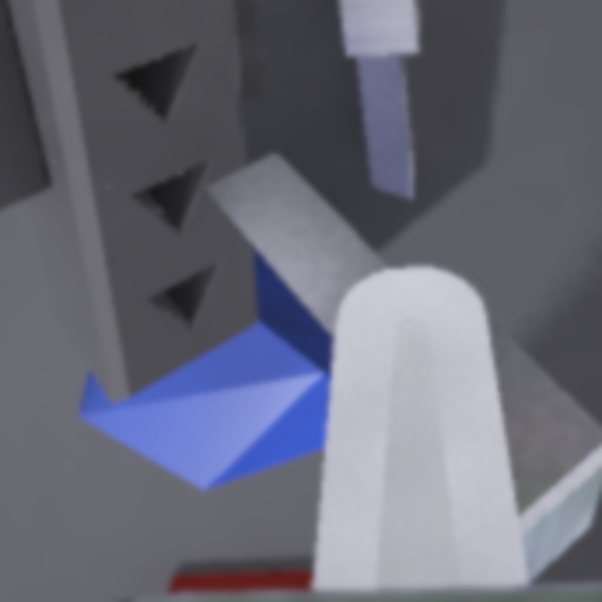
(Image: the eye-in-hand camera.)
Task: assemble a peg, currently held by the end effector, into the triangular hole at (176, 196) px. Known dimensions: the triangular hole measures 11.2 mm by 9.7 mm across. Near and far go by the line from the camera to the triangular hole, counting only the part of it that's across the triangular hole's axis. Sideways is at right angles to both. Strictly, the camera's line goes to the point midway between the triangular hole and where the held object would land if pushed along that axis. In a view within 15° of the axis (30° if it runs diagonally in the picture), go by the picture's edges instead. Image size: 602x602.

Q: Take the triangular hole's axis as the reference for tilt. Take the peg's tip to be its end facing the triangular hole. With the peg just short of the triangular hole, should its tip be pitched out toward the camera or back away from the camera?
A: Back away from the camera

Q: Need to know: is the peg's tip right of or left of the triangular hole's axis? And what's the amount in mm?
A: Right, 6.9 mm

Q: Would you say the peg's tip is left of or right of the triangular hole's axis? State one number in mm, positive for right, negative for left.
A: 6.9

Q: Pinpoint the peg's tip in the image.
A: [240, 185]

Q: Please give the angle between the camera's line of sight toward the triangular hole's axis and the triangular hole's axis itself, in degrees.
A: 46 degrees

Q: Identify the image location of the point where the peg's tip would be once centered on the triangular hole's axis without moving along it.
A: [199, 222]
